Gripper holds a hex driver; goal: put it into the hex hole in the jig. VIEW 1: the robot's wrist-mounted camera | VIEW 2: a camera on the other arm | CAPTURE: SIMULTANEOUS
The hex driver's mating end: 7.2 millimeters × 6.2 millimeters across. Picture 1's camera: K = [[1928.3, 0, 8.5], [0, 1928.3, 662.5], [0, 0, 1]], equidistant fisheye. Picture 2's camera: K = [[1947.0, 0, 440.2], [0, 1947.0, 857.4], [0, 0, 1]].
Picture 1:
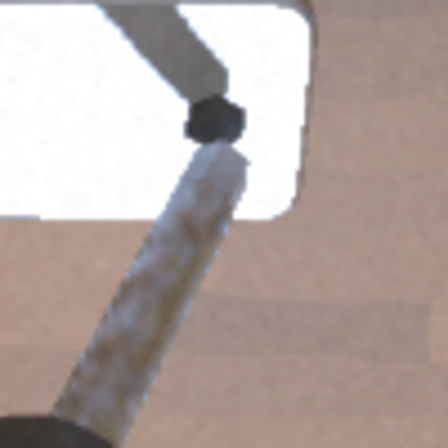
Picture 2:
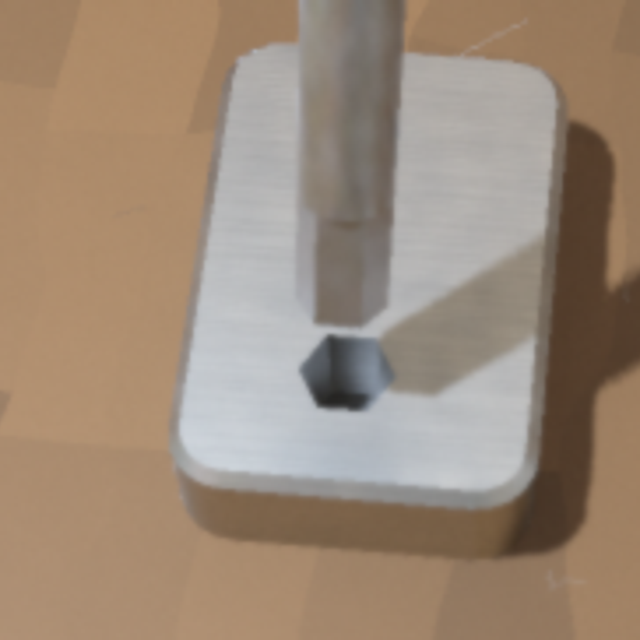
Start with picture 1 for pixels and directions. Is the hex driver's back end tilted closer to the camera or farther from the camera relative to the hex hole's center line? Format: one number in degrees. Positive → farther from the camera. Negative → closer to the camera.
-6
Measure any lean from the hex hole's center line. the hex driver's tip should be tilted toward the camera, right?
yes
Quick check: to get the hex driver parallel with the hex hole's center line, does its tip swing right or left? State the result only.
left
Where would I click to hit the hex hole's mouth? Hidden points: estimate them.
(215, 123)
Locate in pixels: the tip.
(222, 165)
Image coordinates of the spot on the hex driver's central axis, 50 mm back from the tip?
(89, 425)
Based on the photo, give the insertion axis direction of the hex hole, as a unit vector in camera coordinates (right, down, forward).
[0.00, -0.73, 0.69]
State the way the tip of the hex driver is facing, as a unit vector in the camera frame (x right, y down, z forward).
[0.32, -0.66, 0.68]
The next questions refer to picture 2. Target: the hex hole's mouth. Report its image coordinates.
(347, 372)
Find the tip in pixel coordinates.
(341, 306)
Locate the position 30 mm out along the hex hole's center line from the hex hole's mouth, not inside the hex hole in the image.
(327, 121)
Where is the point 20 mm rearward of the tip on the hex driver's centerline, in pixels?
(350, 64)
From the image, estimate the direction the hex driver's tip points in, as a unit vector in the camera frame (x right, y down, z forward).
[-0.07, 0.61, 0.79]
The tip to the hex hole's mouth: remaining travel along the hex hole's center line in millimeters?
9.2 mm
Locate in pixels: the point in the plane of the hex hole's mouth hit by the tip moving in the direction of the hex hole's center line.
(346, 372)
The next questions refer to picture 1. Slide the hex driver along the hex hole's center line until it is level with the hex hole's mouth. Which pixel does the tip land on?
(215, 123)
